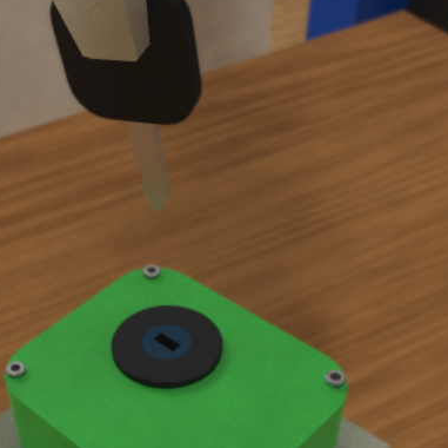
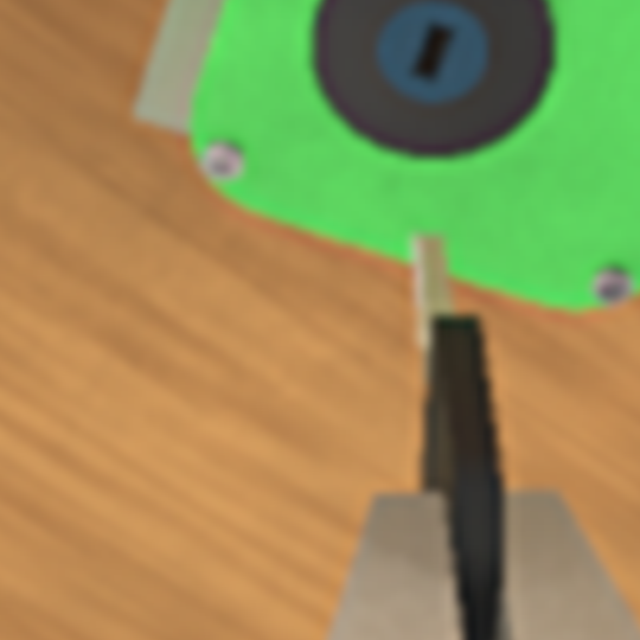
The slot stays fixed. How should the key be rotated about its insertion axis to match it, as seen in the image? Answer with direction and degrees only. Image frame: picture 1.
clockwise 18 degrees
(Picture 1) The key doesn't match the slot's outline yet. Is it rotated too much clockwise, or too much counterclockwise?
It's rotated too much counterclockwise.
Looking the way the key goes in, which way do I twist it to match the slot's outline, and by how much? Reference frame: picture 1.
Clockwise, 18°
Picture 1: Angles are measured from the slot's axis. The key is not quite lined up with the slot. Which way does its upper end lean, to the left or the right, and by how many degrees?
To the left, 8°
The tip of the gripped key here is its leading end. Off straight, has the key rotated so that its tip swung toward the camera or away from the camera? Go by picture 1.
Away from the camera
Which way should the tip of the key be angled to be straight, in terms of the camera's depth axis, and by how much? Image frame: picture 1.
Toward the camera, 2°
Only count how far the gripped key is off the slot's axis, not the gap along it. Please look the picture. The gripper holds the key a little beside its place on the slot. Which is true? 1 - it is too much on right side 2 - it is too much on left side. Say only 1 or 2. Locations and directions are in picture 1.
2
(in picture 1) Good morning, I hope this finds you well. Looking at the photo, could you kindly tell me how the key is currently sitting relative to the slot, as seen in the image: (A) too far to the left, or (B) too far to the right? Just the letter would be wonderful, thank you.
A
